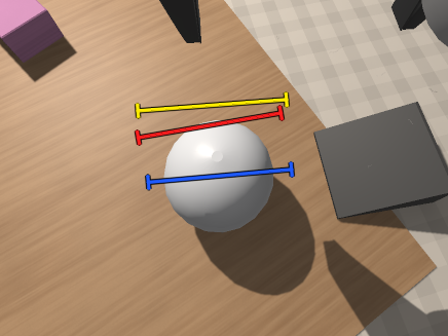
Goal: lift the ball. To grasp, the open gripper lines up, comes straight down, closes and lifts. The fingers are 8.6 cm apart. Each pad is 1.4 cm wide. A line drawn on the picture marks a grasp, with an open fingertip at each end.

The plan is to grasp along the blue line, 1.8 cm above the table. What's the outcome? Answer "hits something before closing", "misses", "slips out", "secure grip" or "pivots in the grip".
secure grip
